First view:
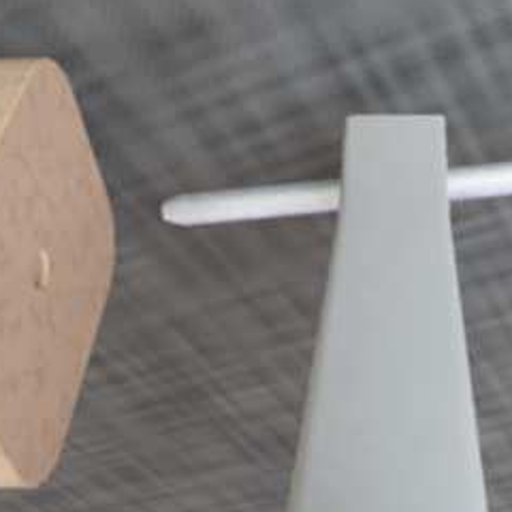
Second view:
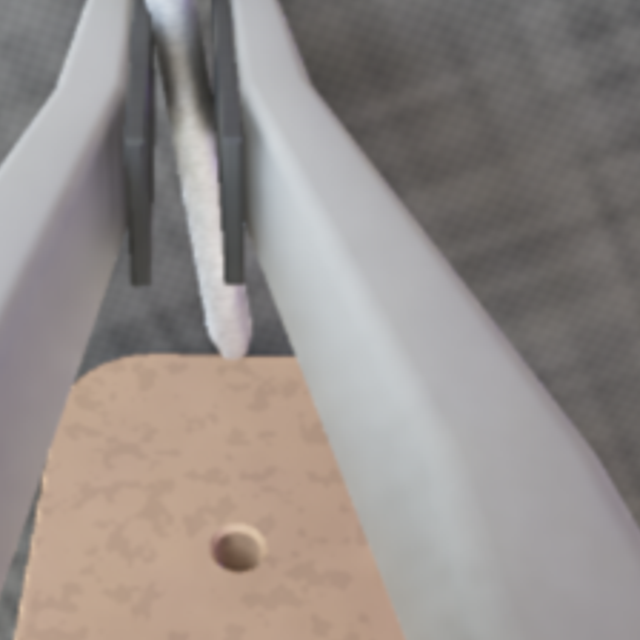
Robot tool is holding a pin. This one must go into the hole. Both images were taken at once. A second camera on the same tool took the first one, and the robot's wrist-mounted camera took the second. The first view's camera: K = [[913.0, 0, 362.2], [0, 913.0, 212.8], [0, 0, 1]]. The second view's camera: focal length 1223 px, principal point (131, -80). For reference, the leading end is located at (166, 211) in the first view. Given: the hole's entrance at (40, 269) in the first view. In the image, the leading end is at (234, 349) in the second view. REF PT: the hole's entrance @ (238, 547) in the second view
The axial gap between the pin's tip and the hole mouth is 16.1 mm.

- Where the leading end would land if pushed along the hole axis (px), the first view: (60, 212)

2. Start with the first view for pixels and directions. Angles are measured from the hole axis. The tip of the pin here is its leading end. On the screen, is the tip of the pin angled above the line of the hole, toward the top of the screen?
No

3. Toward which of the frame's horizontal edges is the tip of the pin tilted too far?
Toward the bottom edge

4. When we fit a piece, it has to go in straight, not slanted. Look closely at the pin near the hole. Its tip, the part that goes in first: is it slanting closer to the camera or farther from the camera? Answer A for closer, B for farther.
B

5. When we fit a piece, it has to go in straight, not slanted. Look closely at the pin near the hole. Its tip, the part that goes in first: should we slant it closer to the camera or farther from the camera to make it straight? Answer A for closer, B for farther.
A

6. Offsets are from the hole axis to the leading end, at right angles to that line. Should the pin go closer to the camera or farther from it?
Closer
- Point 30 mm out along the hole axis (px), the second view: (236, 315)
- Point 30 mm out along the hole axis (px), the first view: (249, 268)
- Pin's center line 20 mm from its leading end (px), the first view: (296, 198)
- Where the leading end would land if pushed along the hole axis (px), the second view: (235, 463)
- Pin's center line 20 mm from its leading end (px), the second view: (206, 194)
